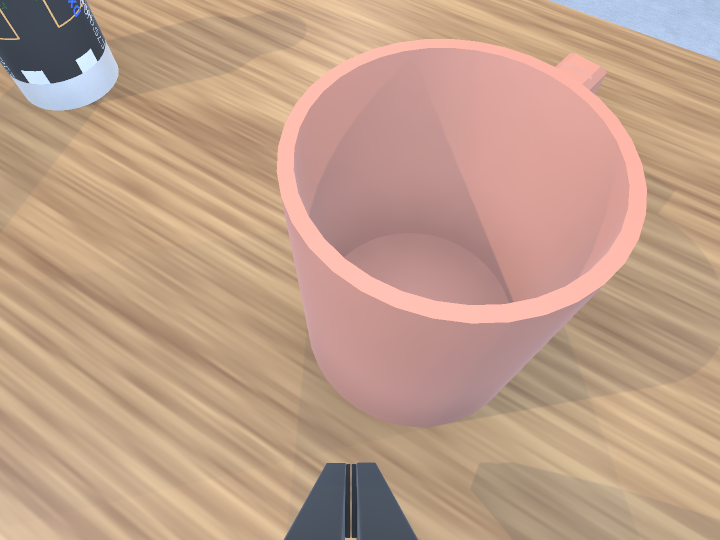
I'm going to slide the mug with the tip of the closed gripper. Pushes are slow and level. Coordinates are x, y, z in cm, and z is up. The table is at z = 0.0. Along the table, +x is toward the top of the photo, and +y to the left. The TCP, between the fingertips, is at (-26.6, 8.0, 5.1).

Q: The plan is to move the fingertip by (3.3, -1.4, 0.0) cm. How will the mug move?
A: It slides along with almost no turn.

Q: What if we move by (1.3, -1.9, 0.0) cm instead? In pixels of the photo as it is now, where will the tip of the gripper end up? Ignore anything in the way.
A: (435, 419)

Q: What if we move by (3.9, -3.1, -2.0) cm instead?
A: (459, 340)

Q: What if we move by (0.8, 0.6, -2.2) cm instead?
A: (329, 456)

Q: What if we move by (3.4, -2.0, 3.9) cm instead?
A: (463, 249)

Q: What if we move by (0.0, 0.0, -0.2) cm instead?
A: (351, 480)

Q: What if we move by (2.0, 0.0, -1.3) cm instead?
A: (351, 401)

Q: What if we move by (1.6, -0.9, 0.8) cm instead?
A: (393, 393)
